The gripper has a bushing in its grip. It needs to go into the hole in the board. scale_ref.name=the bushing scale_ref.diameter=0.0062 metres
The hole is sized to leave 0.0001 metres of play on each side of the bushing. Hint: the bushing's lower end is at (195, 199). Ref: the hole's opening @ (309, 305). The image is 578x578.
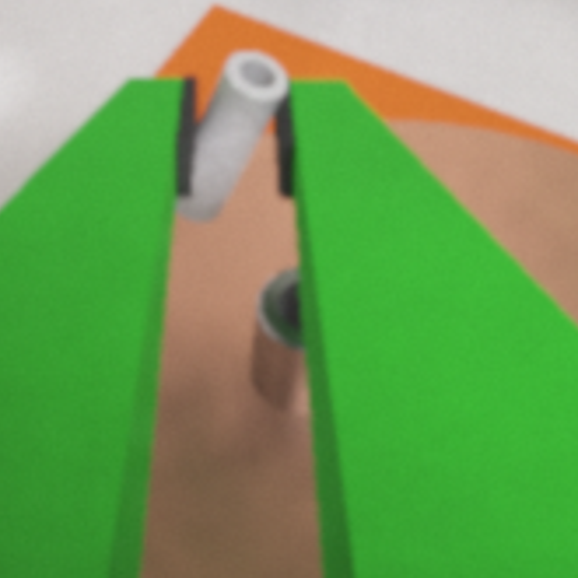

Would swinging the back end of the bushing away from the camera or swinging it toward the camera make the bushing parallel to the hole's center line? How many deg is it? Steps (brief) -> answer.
If it were straight, the bushing would be seen about 39° from end-on
It's seen about 42° from end-on
Its back end leans 42 - 39 = 3° away from the camera, so its tip points toward the camera
Final answer: Toward, 3°

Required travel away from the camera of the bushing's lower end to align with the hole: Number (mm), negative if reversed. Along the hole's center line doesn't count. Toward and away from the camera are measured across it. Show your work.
Tip at (195, 199), hole at (309, 305)
Gap along the axis ≈ 3.3 mm
Pushed straight in, it lands at (194, 218)
Its miss has a component of 74.7 px away from the camera
Scale that way ≈ 7.71 px/mm
Offset = 74.7 / 7.71 = 9.7 mm
Final answer: -9.7

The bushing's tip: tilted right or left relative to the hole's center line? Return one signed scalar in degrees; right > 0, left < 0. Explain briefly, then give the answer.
Tip at (195, 199)
10 mm back along its center line: (225, 138)
If it were straight, that would be at (197, 135)
The difference has a component of 27.8 px right
At about 10.05 px/mm, that's 27.8 / 10.05 = 2.8 mm
Its back end leans asin(2.8 / 10) = 16° that way, so its tip points left
Final answer: -16

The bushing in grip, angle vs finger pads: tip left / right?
Left

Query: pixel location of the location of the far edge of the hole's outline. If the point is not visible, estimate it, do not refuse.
(310, 279)

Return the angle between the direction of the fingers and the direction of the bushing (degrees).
69°

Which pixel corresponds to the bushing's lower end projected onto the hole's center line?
(312, 286)
